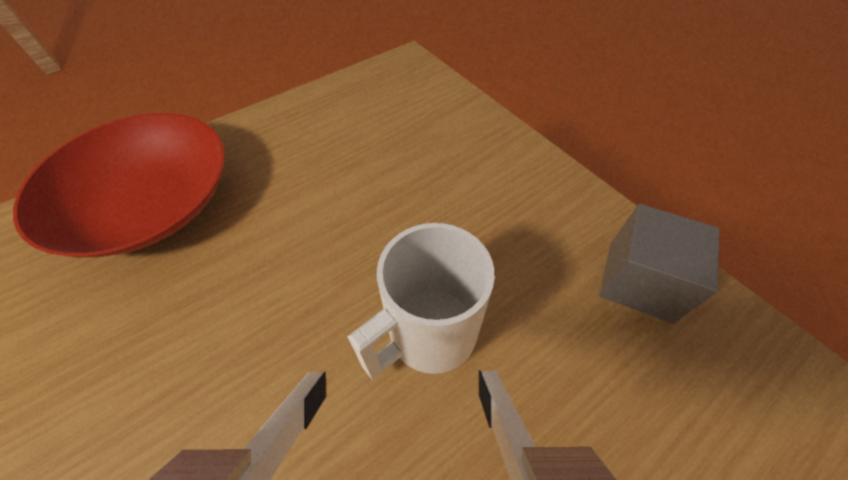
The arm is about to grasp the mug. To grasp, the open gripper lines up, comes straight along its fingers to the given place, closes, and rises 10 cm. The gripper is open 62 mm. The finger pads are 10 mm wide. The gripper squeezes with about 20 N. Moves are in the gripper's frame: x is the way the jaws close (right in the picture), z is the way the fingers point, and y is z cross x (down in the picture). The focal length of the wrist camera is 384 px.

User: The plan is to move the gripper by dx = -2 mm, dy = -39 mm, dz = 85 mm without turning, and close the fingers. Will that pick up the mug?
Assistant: Yes

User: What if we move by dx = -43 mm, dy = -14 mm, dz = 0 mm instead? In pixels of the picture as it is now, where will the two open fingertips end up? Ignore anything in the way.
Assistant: [221, 349] and [373, 348]

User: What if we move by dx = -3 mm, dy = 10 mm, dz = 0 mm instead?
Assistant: [318, 408] and [470, 407]

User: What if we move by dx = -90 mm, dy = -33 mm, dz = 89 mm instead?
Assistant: [221, 280] and [318, 279]

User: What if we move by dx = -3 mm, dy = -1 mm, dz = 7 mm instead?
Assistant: [323, 375] and [468, 374]
